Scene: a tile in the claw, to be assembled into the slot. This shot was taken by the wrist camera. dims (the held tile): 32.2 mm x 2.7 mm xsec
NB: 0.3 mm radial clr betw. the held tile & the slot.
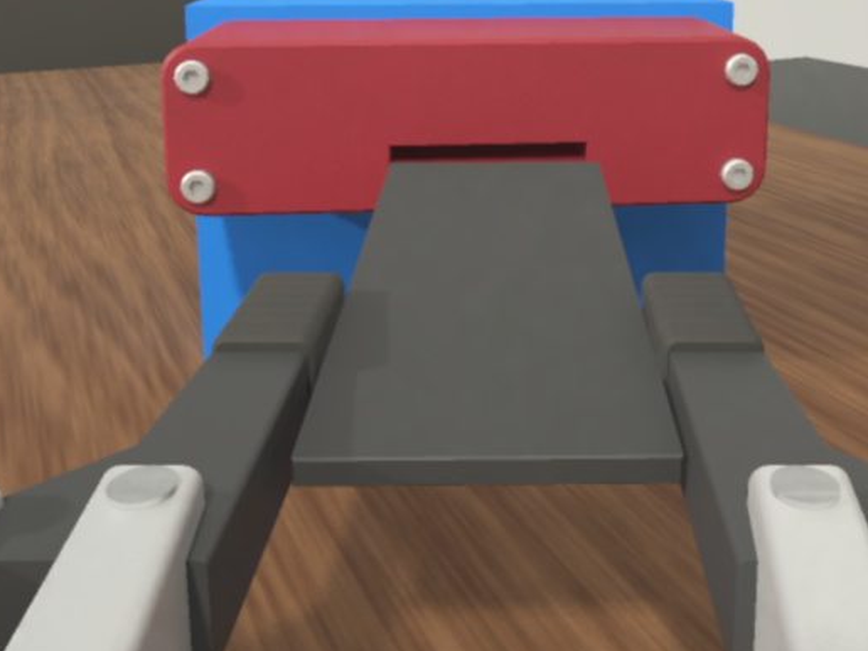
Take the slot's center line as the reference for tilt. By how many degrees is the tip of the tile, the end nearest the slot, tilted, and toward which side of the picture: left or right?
4° to the right
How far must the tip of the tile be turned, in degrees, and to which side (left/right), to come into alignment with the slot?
4 degrees, left
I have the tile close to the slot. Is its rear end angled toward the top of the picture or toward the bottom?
Bottom
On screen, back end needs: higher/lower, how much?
Higher, 4°
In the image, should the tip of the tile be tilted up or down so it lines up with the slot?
down
